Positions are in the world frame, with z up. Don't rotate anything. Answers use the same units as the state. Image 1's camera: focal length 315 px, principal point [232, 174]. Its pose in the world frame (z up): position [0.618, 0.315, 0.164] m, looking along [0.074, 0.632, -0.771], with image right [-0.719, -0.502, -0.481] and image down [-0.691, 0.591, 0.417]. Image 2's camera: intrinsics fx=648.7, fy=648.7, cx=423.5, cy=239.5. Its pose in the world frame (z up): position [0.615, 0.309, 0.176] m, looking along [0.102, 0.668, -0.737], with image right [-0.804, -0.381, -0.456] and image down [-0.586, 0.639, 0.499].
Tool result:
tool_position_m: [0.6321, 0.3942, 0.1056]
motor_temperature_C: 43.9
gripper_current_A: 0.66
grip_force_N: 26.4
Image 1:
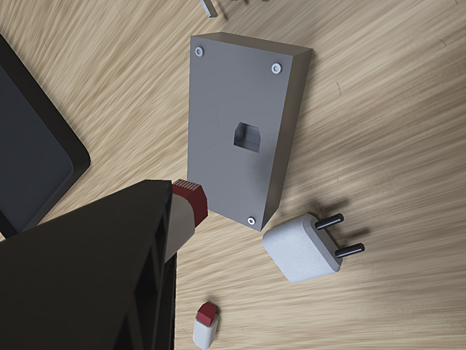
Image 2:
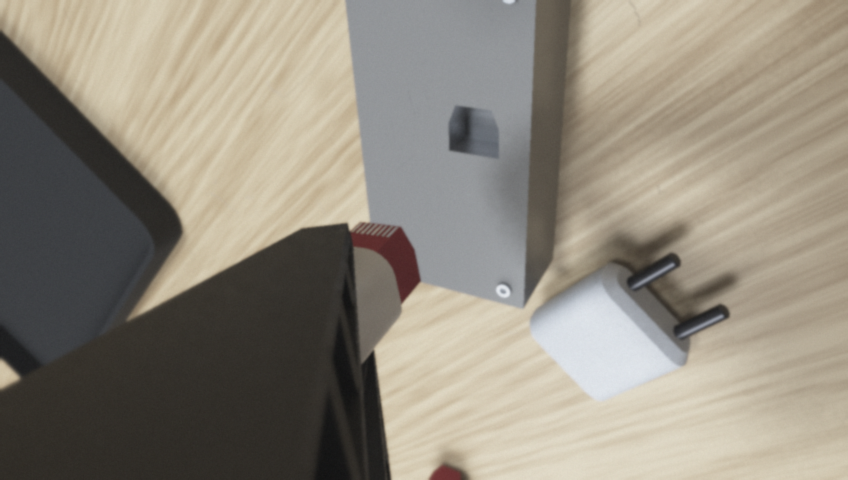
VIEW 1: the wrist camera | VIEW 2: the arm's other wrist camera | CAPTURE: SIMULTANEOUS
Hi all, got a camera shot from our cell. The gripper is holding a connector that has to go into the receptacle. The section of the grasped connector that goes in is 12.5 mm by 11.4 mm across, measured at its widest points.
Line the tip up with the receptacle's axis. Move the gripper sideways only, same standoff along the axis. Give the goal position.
[0.6372, 0.3940, 0.1056]
